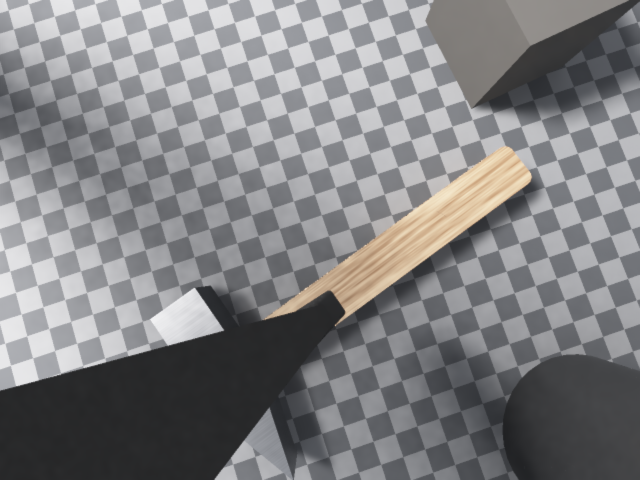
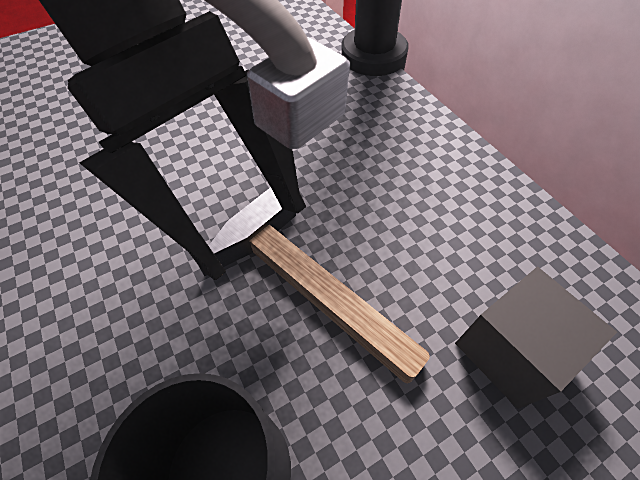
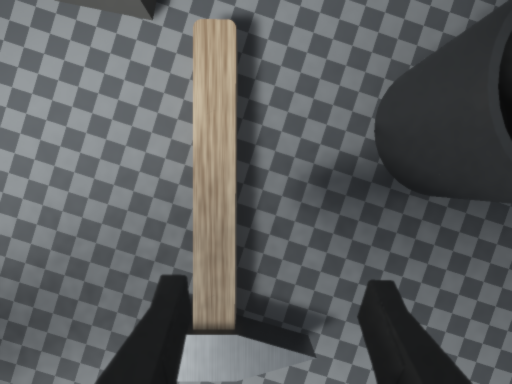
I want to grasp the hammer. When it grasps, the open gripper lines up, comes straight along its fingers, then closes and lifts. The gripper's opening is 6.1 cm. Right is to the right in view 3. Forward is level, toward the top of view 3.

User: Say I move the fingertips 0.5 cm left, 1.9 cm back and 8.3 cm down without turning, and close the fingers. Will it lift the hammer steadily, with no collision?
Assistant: No

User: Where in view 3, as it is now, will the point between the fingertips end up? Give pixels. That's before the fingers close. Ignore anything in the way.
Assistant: [257, 277]

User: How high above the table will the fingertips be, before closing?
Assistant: 0.9 cm
